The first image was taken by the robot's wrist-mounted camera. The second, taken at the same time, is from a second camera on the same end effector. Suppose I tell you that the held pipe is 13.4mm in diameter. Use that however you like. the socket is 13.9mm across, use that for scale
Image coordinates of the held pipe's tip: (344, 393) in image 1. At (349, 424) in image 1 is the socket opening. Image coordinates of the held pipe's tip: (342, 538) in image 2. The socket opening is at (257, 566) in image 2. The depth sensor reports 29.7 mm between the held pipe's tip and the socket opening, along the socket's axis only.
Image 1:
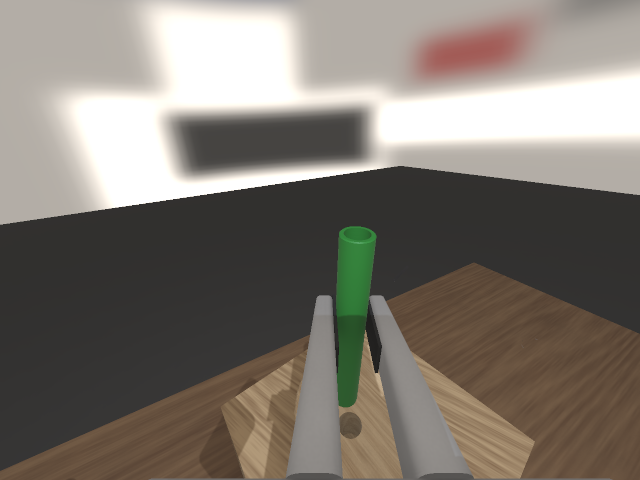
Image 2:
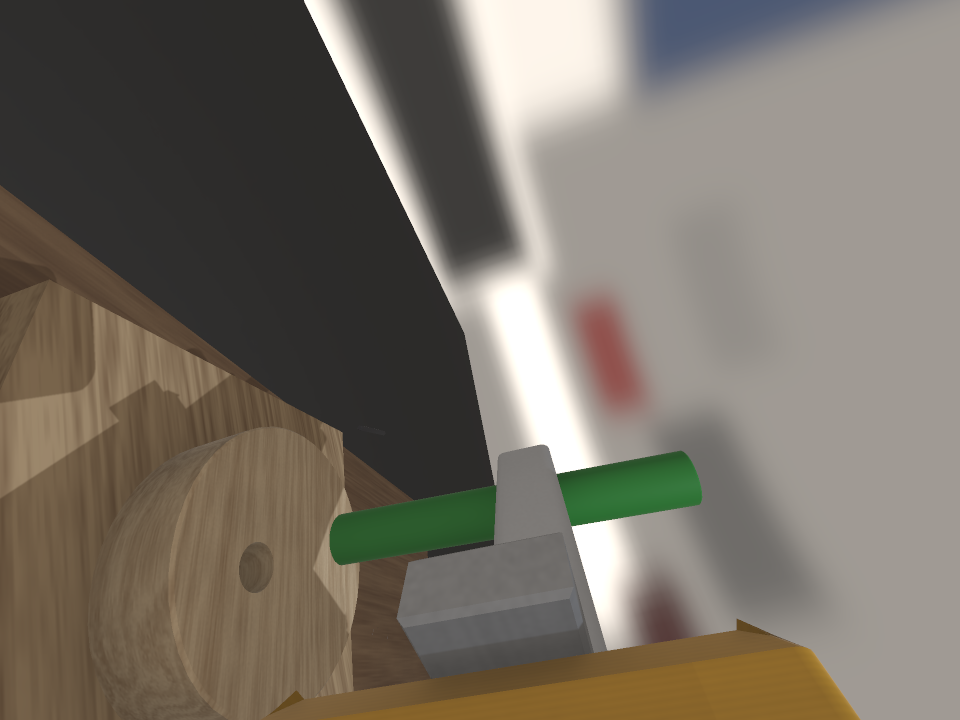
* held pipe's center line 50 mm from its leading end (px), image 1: (350, 325)
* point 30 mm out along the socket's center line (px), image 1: (349, 389)
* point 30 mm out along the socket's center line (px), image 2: (349, 540)
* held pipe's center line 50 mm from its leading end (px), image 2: (515, 508)
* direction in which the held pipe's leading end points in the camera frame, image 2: [-0.97, 0.22, 0.13]
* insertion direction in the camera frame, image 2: [-0.95, 0.30, 0.09]
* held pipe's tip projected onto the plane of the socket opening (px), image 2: (249, 565)
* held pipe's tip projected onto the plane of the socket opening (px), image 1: (345, 428)
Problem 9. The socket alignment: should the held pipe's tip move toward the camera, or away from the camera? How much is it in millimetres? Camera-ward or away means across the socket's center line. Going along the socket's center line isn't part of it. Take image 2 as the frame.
away, 3.0 mm
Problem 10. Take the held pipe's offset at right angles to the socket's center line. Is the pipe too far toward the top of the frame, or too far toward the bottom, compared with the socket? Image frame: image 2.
Too far toward the top
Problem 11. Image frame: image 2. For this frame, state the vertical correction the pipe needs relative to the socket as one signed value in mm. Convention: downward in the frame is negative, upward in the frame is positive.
-0.9 mm
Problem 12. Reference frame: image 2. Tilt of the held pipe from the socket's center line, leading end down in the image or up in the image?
up
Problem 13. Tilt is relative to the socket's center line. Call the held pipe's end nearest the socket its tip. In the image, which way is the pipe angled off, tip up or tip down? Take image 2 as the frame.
Tip up
